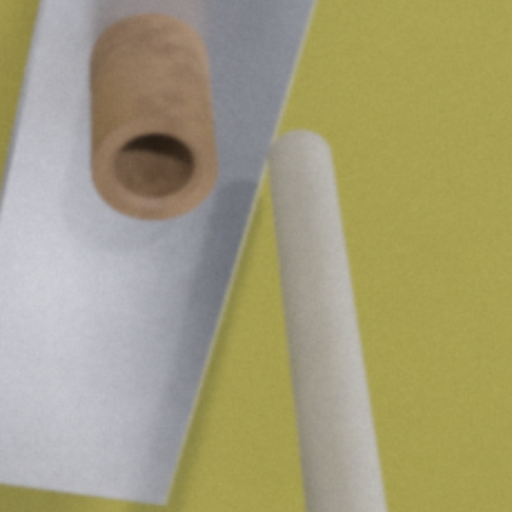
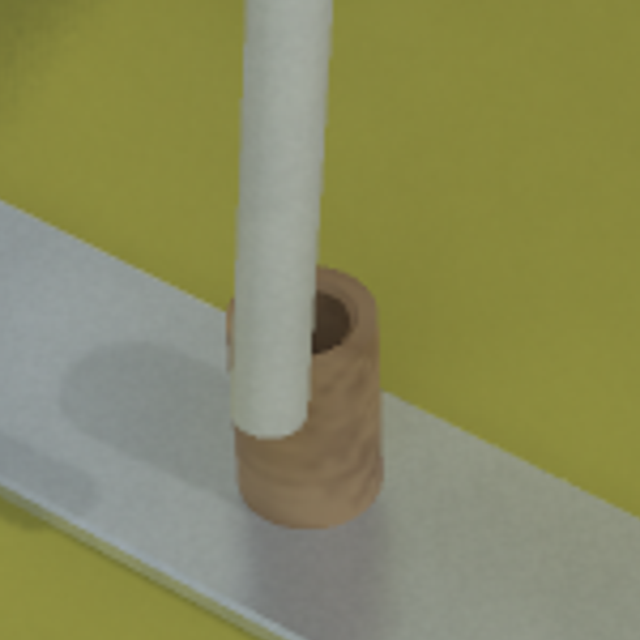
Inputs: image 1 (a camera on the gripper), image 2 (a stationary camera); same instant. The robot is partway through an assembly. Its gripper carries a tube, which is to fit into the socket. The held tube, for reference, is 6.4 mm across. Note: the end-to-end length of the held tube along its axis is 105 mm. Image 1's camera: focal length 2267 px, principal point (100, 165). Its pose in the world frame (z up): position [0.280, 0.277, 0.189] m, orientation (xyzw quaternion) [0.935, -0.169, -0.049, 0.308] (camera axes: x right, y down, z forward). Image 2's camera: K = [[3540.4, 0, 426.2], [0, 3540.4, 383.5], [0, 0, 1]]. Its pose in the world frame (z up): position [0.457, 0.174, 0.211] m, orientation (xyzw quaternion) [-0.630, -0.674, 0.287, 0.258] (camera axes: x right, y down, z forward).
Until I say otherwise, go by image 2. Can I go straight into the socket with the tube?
No. Tilt the tube's rear end 5° left, pivoting on its leading end. Shift the tube 3.2 mm right and 14.5 mm away from the camera. Then slide it straight in.
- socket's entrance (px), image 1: (154, 170)
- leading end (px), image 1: (298, 157)
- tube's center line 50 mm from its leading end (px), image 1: (341, 477)
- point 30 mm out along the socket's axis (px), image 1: (164, 364)
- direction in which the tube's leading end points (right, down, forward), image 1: [0.00, -0.52, 0.85]
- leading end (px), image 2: (268, 409)
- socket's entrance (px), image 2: (301, 316)
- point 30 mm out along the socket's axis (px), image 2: (287, 43)
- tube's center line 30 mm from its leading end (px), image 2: (282, 136)
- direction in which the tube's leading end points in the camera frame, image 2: [-0.07, 0.70, 0.71]
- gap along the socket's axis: 3.5 mm
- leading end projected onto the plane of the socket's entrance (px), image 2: (270, 439)
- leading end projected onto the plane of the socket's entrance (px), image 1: (296, 137)
